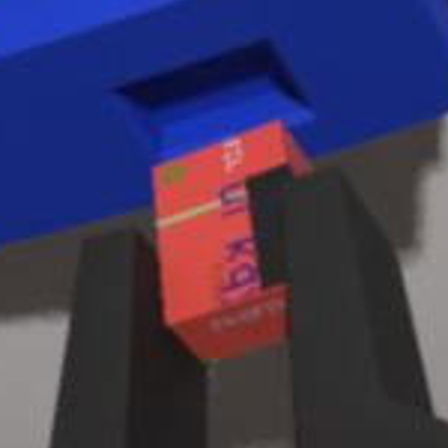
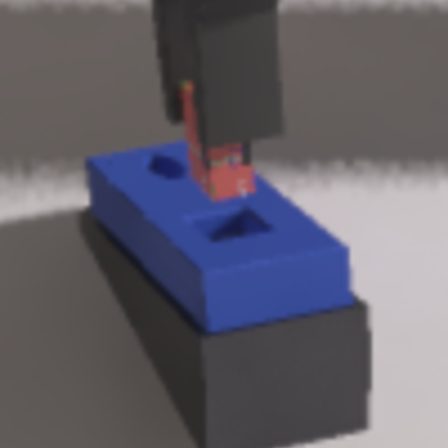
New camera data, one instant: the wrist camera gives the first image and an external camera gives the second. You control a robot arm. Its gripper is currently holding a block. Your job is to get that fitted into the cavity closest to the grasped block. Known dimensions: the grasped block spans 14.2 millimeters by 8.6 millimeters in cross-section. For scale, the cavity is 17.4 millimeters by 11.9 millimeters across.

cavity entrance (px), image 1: (211, 105)
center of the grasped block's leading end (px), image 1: (233, 166)
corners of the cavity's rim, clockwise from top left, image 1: (113, 94), (263, 46), (306, 114), (161, 159)
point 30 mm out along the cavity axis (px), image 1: (213, 331)
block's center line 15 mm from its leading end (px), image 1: (248, 279)
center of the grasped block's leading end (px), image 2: (222, 185)
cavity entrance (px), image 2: (228, 223)
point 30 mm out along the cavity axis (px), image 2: (214, 80)
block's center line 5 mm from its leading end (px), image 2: (220, 162)
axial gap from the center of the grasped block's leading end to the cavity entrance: 8.9 mm
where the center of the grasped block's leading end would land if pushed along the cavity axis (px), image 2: (226, 226)
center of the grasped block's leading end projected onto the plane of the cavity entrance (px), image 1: (231, 106)
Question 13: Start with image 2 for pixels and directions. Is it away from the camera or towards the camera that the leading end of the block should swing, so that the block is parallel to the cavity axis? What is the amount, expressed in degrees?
5° towards
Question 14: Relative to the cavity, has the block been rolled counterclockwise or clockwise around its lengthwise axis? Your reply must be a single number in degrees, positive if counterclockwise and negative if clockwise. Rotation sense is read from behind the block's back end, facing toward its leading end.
1
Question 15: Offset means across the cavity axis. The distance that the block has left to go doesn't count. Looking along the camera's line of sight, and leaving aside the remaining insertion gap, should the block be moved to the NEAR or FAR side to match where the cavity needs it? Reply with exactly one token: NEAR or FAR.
FAR
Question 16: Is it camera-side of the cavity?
Yes.
